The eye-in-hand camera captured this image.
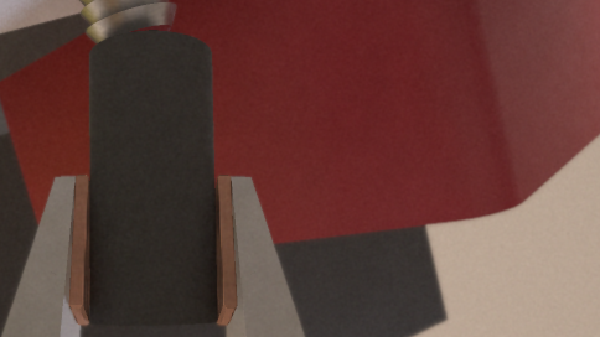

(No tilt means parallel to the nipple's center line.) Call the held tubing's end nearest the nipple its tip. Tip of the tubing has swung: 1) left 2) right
2

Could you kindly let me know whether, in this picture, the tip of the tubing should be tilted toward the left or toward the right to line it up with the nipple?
The tip should be tilted toward the left.

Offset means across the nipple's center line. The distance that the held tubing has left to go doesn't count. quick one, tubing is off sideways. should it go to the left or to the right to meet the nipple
to the left

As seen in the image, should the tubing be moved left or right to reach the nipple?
Left

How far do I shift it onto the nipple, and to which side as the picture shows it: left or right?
2 mm to the left

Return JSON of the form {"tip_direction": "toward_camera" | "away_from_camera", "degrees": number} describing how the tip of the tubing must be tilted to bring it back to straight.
{"tip_direction": "toward_camera", "degrees": 13}

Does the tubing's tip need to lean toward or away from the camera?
It needs to lean toward the camera.
